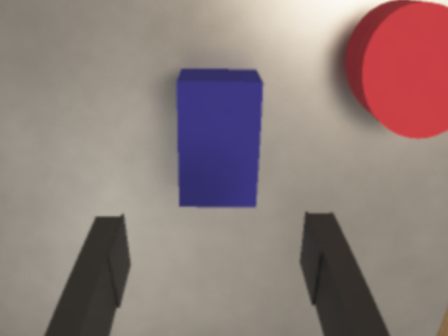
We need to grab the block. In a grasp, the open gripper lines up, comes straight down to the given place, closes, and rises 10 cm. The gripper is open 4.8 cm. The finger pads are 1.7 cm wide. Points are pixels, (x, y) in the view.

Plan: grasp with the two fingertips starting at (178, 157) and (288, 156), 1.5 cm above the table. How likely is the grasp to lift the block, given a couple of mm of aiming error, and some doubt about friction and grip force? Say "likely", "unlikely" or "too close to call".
too close to call
